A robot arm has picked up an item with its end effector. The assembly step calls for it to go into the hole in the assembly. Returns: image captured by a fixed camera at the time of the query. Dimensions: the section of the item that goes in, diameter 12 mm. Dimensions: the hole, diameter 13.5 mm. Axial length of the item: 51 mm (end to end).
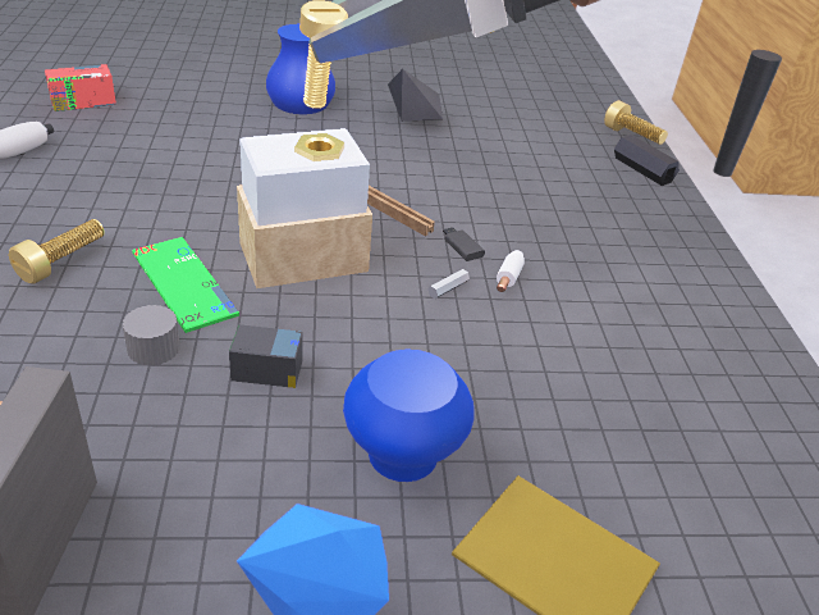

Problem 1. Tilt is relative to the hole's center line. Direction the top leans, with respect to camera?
Toward the camera.
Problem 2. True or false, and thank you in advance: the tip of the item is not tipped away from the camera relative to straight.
False
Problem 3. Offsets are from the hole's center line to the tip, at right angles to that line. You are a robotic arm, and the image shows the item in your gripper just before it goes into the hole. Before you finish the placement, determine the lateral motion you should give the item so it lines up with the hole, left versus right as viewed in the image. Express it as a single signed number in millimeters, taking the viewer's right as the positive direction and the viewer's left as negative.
+3.2 mm
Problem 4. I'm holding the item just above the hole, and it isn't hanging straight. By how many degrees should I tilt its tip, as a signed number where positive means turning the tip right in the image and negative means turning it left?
5°
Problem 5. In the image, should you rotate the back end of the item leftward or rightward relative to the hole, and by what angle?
Leftward, 5°
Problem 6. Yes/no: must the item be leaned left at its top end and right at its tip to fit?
yes
